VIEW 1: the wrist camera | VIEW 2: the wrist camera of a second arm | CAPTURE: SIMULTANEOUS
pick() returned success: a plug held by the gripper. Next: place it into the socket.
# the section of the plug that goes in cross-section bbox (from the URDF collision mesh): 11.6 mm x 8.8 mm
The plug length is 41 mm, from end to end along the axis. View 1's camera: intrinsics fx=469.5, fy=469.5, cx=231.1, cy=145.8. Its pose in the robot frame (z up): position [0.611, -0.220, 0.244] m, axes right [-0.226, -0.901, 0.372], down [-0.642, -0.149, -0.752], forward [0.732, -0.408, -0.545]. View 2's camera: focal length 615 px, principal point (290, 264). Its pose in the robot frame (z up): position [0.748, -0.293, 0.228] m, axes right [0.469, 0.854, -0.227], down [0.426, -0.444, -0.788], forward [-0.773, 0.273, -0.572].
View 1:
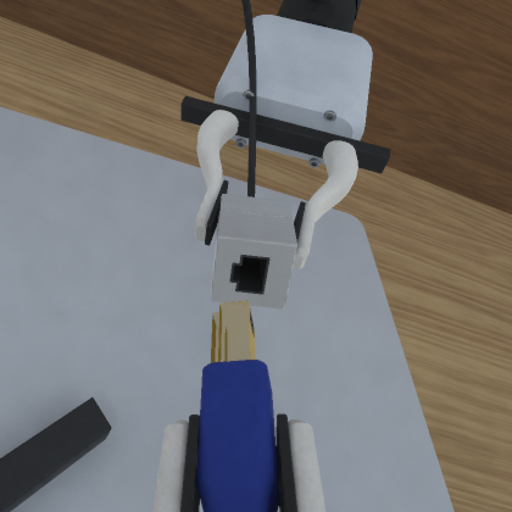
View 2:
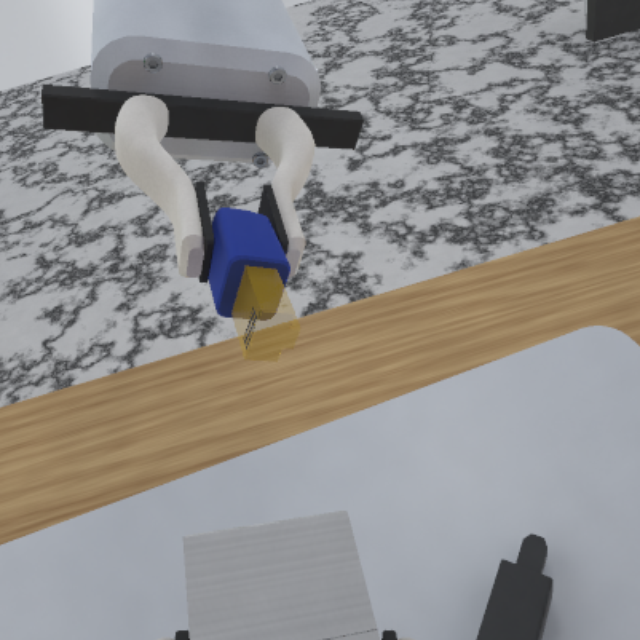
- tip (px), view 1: (237, 316)
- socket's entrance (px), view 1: (252, 274)
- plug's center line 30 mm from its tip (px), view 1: (238, 460)
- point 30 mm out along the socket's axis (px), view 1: (254, 350)
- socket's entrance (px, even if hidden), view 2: (262, 552)
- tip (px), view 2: (269, 337)
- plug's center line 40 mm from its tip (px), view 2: (233, 230)
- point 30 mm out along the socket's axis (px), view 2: (238, 392)
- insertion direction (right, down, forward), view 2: [0.19, 0.71, -0.68]
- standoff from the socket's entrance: 33 mm
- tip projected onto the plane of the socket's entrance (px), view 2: (306, 514)
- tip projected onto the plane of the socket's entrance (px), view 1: (238, 238)
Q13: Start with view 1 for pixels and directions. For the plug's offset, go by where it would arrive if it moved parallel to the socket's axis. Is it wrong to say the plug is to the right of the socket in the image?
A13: Yes
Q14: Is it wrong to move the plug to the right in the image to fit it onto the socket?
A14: No
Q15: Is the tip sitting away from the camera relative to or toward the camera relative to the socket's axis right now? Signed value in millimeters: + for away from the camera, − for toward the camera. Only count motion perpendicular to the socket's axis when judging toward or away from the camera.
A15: -13
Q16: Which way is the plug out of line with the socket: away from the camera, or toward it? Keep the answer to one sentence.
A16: It is out of line toward the camera.
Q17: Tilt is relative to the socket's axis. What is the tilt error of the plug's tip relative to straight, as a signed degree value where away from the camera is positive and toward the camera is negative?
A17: -13°
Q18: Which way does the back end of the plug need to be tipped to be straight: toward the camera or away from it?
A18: The back end needs to be tipped toward the camera.
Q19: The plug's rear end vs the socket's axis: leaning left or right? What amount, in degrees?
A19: right, 1°
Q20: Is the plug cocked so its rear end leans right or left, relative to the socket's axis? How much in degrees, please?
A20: right, 1°
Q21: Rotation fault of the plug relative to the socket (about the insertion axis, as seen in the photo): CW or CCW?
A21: CCW
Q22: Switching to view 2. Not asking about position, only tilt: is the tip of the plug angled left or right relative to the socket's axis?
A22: right
